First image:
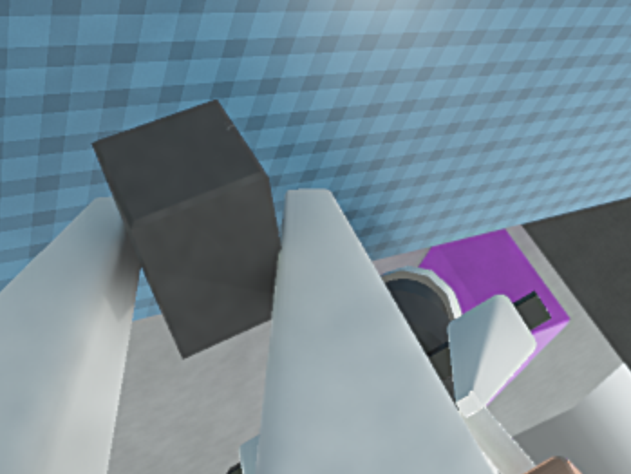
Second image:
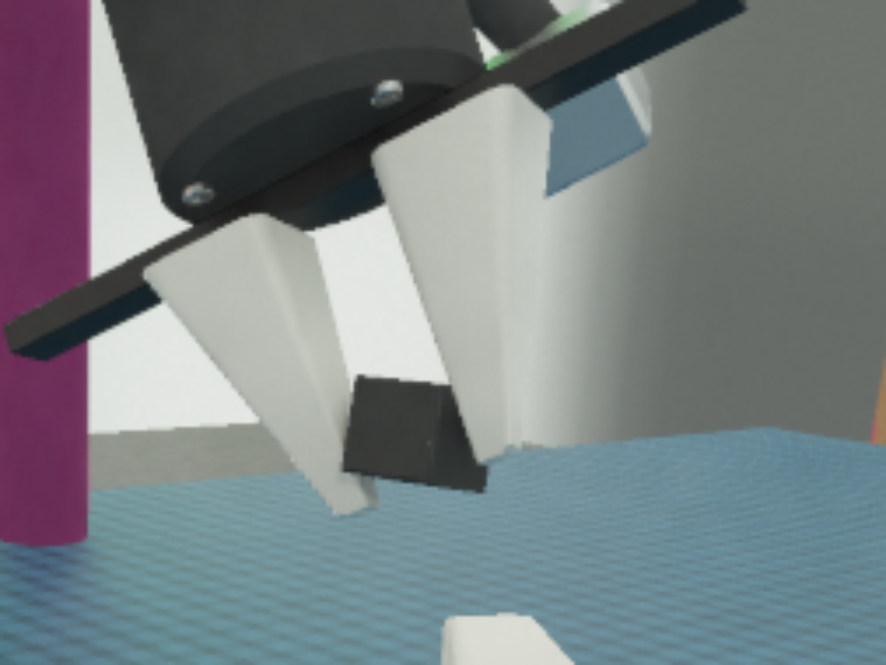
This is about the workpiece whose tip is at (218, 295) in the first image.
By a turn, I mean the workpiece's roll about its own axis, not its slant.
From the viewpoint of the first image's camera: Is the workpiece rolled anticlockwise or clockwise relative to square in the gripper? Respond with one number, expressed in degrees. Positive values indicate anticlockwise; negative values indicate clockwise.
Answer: 28
